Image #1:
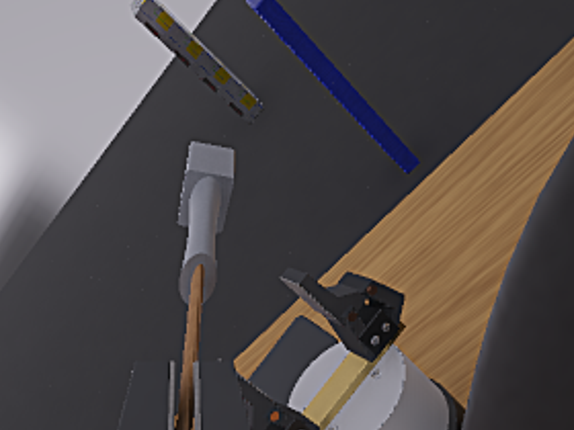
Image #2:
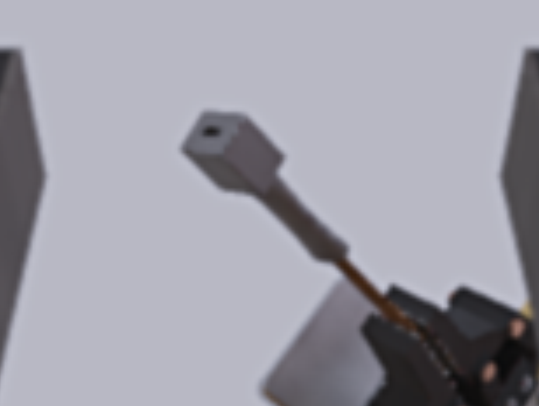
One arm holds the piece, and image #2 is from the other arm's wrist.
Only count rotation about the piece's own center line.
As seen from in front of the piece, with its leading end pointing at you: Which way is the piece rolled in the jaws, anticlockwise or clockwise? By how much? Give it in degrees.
9° anticlockwise
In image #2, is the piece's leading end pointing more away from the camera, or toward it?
Toward
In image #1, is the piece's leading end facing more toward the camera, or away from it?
Away
